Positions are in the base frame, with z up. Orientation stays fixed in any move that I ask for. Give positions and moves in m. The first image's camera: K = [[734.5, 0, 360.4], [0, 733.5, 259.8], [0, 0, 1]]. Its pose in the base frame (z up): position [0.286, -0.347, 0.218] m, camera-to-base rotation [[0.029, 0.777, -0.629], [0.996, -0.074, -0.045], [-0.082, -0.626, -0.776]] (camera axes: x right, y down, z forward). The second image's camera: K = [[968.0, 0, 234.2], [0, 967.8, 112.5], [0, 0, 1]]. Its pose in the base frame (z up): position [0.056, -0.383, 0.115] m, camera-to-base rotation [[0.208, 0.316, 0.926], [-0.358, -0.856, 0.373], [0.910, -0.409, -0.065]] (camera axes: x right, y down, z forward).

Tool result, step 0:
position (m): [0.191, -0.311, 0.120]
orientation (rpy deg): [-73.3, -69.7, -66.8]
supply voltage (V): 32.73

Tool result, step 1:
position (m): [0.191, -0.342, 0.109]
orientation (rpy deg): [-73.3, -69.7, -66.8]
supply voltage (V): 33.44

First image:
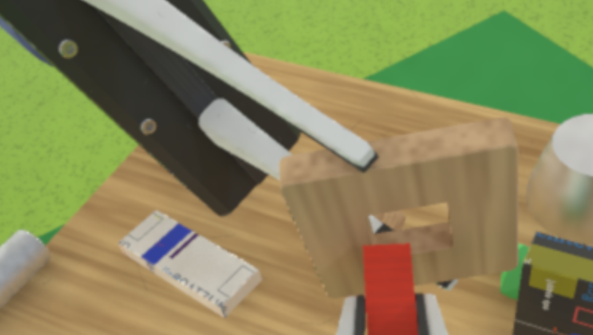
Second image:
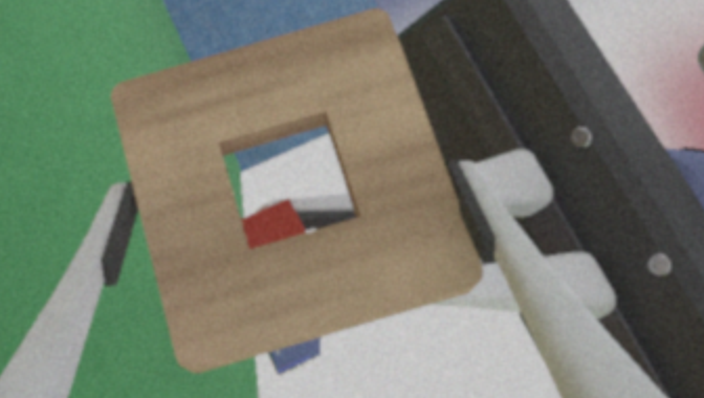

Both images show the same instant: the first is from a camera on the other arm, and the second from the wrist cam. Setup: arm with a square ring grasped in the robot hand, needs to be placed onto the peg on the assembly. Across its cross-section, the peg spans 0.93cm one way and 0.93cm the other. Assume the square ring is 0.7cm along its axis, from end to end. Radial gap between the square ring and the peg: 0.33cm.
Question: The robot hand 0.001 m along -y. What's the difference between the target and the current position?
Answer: [0.000, -0.001, 0.000]
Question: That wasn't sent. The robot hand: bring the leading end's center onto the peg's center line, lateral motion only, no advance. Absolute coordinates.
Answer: [0.190, -0.347, 0.104]
